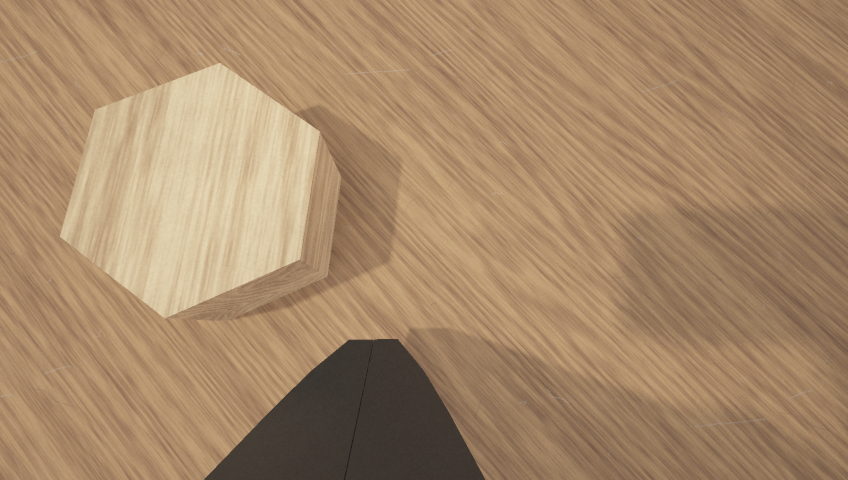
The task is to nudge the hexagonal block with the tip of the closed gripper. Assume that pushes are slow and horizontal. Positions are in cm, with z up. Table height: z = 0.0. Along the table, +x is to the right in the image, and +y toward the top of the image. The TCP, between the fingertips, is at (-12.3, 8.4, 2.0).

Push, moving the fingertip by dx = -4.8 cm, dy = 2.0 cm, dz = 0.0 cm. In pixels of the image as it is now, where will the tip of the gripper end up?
(196, 279)

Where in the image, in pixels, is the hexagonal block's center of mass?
(223, 201)

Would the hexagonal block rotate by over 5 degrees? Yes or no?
Yes

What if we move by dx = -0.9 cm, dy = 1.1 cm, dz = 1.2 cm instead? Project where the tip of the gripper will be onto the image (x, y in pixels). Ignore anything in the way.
(331, 315)

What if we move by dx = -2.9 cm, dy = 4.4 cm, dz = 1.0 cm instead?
(259, 181)
